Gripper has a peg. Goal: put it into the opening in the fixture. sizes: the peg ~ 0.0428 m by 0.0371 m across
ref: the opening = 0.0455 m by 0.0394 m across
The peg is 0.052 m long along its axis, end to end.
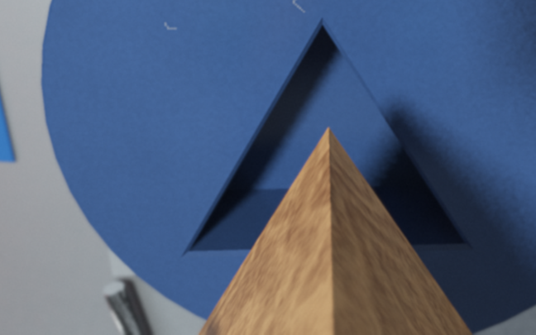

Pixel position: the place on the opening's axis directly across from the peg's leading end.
[327, 296]
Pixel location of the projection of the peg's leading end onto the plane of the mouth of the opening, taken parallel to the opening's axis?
[329, 182]
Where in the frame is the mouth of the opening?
[326, 182]
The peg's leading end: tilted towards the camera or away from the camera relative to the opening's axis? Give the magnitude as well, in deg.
0 deg
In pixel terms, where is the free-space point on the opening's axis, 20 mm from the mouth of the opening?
[327, 264]
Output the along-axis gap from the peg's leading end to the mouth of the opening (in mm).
26.5 mm
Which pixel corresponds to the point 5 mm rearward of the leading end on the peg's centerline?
[332, 324]
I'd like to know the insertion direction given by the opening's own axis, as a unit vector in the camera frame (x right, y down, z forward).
[-0.04, -0.45, 0.89]
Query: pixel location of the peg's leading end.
[332, 296]
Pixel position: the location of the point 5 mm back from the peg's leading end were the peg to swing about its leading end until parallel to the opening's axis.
[332, 324]
